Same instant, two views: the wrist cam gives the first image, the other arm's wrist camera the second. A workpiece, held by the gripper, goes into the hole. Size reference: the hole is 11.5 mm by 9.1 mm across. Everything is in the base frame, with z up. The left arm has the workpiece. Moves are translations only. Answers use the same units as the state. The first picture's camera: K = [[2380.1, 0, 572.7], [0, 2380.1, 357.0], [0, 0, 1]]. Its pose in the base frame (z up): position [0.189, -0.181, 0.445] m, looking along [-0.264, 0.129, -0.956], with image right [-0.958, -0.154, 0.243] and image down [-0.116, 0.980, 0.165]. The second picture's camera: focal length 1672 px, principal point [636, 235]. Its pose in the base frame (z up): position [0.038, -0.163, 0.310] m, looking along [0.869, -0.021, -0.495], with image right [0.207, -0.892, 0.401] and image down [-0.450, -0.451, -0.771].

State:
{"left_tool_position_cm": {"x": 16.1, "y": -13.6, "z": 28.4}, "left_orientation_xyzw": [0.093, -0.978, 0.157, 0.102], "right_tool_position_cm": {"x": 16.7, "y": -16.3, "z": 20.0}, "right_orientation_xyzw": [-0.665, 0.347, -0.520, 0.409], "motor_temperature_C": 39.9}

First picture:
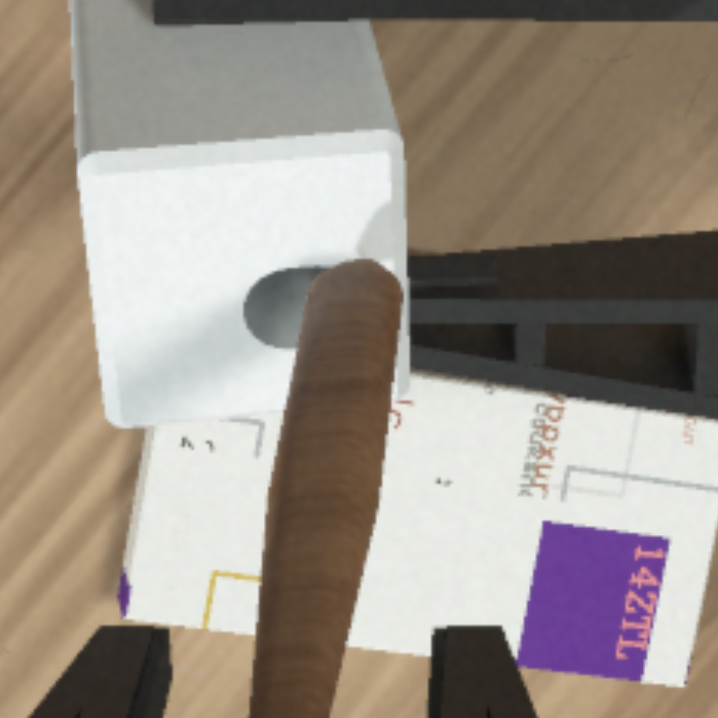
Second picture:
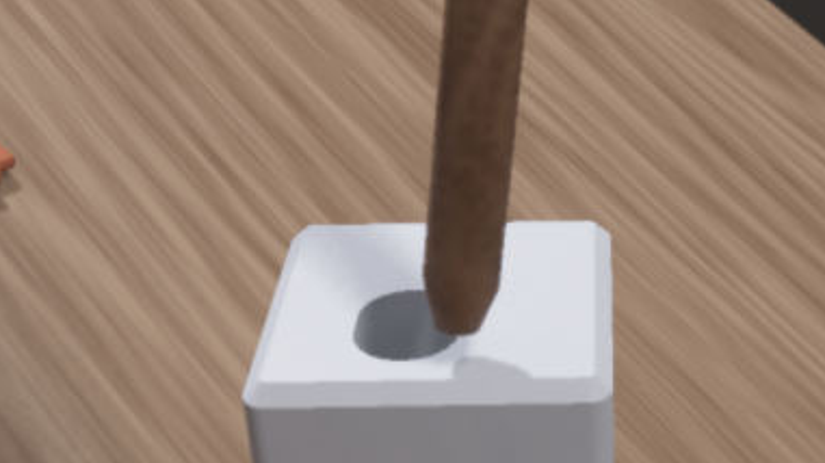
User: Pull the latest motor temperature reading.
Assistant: 39.9 C

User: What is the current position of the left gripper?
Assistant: {"x": 16.1, "y": -13.6, "z": 28.4}

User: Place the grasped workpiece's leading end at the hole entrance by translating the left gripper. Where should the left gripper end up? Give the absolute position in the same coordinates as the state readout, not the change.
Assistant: {"x": 16.5, "y": -13.2, "z": 27.9}
